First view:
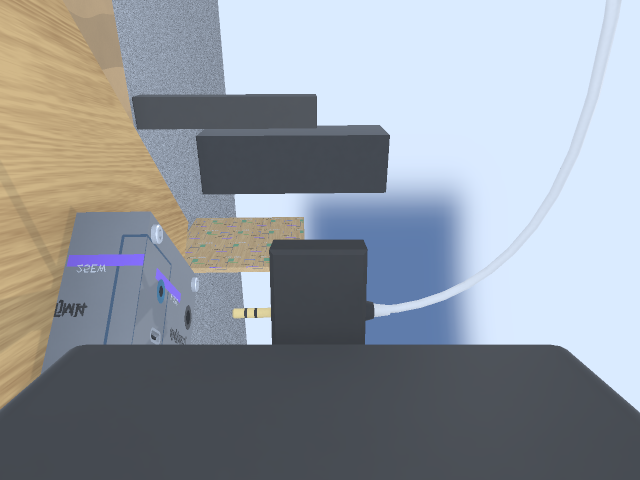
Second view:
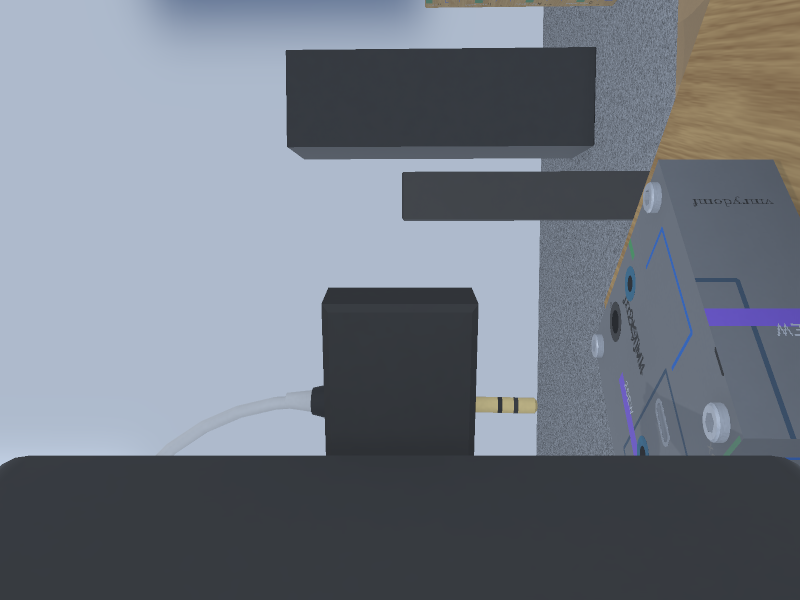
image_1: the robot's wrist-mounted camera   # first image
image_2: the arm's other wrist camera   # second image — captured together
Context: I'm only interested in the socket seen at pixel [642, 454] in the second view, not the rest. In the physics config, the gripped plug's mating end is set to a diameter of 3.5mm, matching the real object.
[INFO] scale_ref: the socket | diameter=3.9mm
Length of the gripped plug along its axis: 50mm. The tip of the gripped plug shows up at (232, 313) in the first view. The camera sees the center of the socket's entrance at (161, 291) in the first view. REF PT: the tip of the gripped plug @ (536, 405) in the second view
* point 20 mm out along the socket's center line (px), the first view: (220, 290)
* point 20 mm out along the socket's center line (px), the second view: (551, 453)
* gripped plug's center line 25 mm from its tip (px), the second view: (424, 403)
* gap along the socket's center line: 23.2 mm
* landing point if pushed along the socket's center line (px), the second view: (641, 406)
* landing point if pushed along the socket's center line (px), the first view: (166, 314)

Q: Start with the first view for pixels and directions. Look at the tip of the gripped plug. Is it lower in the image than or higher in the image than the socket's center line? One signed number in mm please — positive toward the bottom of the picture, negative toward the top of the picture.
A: 8.0
